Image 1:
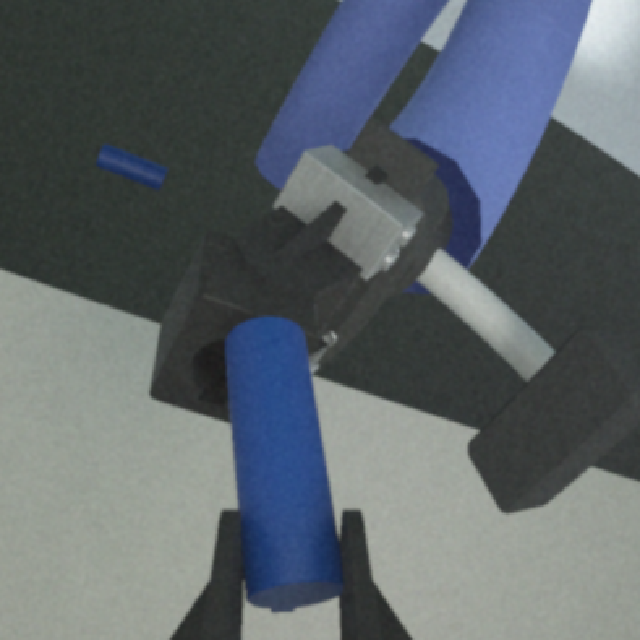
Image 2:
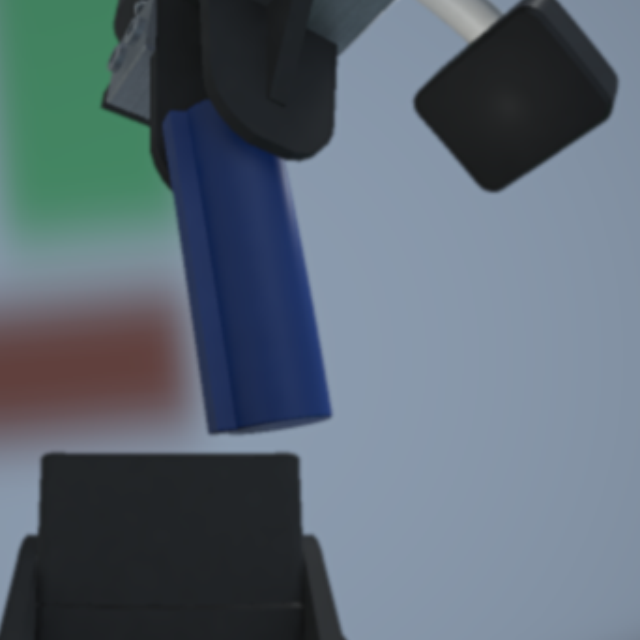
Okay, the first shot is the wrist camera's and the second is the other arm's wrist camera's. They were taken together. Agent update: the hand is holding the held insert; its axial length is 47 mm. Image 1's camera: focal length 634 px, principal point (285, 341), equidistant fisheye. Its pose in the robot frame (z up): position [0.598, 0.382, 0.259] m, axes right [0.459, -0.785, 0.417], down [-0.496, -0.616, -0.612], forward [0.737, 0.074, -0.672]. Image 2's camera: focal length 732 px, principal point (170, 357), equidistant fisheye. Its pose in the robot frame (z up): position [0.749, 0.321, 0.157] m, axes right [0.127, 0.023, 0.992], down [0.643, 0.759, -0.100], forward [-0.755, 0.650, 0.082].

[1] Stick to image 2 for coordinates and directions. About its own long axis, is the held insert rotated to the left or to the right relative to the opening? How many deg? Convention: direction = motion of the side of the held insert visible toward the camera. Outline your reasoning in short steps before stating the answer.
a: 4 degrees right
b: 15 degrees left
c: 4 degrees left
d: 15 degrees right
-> Across its tip, its midline runs from (221, 433) to (333, 419)
Matched to the opening, that would run from (217, 435) to (339, 417)
So it's rolled about 15° to the right
Answer: d
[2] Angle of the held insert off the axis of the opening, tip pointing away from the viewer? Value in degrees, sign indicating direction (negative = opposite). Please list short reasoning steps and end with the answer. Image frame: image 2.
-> Tip at (279, 426)
30 mm back along its center line: (245, 221)
If it were straight, that would be at (268, 233)
The difference has a component of 16.6 px toward the viewer
At about 3.38 px/mm, that's 16.6 / 3.38 = 4.9 mm
Its rear end leans asin(4.9 / 30) = 9° that way, so its tip points away from the viewer
Answer: 9
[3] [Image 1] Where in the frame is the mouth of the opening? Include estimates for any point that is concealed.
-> (230, 370)
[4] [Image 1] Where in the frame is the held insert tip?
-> (265, 342)
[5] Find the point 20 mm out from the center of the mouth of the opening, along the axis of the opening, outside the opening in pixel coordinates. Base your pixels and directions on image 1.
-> (228, 445)
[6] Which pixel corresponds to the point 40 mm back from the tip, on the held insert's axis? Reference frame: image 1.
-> (290, 550)
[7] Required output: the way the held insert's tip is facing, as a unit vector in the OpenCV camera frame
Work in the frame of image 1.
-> [-0.11, -0.78, 0.61]
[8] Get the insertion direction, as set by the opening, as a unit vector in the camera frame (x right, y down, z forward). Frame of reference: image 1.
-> [-0.04, -0.66, 0.75]
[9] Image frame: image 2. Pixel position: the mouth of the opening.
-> (170, 473)
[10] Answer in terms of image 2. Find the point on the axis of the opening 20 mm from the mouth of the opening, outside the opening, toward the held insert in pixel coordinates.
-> (170, 335)
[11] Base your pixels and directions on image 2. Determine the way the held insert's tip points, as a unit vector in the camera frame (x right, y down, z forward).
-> [0.13, 0.97, -0.19]
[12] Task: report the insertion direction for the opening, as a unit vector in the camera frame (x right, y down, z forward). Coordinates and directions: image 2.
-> [0.00, 0.94, -0.34]
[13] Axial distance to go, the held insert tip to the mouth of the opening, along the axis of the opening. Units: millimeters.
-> 6.4 mm
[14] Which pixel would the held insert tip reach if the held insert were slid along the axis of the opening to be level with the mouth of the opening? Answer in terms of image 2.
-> (281, 472)
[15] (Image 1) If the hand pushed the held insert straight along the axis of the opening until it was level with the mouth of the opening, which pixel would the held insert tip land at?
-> (264, 320)
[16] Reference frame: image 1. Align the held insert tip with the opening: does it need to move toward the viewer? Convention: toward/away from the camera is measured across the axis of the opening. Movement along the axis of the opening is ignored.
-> no
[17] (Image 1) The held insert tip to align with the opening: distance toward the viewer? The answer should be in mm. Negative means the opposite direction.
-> -13.4
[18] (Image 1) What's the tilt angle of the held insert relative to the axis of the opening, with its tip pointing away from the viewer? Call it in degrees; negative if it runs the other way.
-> -11
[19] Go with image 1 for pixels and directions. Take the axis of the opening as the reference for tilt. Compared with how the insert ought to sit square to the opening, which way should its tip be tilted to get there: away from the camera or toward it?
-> Away from the camera
